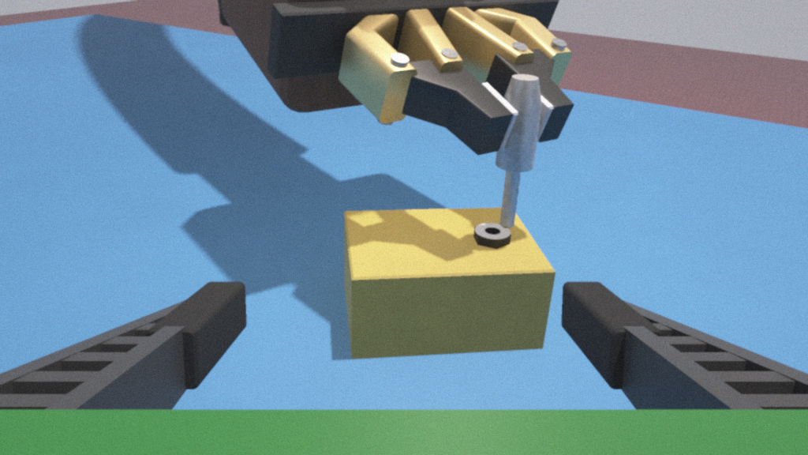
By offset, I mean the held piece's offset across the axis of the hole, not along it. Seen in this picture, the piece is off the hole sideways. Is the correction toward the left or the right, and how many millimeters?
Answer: Toward the left, 4 mm
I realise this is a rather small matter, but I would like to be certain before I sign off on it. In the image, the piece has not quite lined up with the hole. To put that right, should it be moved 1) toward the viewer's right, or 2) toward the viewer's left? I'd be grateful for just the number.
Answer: 2
